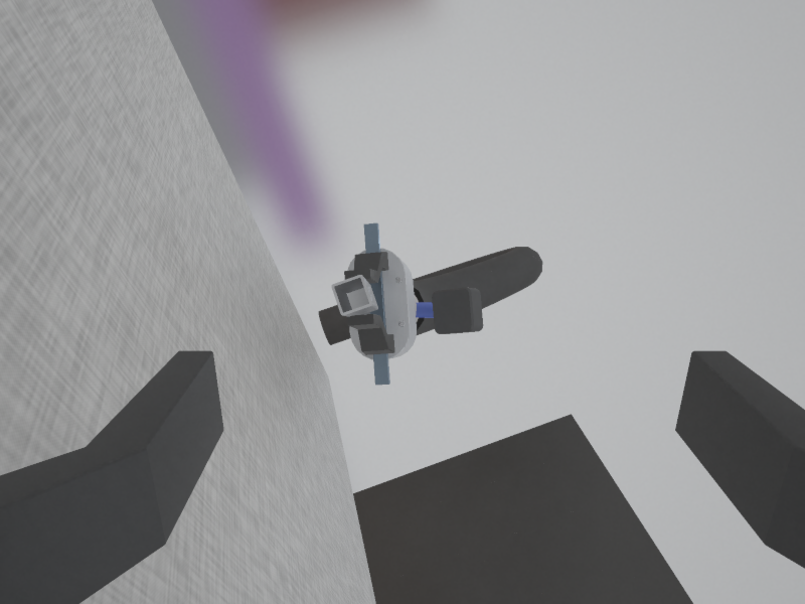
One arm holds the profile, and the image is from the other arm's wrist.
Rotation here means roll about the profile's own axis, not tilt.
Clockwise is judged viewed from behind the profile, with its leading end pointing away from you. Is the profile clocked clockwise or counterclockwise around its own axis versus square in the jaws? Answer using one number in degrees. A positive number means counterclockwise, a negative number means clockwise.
-15

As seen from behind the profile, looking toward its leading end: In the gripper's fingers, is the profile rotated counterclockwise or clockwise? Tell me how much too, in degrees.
15° clockwise

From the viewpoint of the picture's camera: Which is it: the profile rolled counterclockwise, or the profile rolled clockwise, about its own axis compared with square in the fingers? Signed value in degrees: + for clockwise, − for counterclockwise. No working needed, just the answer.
-15

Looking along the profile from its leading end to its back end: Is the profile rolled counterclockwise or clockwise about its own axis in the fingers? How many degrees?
15° counterclockwise
